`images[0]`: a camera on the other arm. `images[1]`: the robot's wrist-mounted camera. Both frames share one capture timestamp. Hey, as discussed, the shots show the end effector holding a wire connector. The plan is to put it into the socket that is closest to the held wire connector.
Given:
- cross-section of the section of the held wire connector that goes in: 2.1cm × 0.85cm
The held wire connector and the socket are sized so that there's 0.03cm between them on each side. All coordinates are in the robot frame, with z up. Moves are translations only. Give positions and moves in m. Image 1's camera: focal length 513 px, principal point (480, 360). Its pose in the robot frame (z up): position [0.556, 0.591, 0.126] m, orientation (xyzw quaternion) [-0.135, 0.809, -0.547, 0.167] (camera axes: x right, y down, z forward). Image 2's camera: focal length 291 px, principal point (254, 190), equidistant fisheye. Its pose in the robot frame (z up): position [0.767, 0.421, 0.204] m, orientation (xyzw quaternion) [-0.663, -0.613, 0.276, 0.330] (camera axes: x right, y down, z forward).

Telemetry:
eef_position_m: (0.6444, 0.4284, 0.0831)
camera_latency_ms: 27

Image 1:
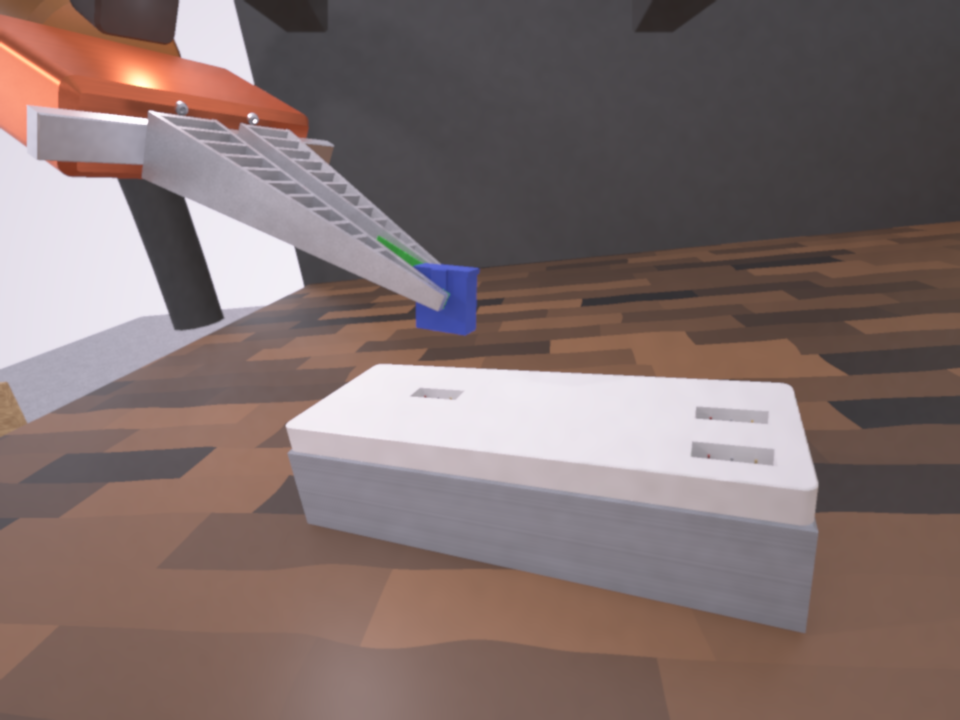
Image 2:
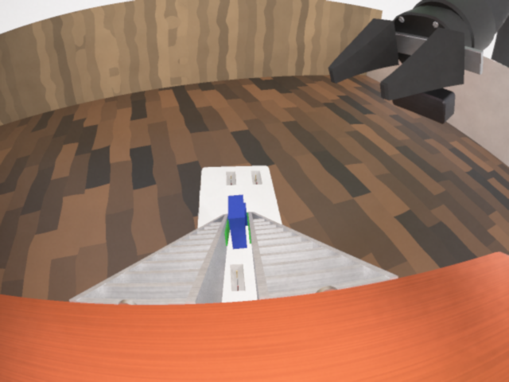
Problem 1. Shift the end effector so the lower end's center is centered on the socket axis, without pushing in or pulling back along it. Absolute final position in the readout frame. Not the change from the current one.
(0.6543, 0.4264, 0.0831)
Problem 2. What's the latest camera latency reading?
27 ms
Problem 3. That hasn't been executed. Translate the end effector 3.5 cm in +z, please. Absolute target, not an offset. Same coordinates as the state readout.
(0.6444, 0.4284, 0.1181)
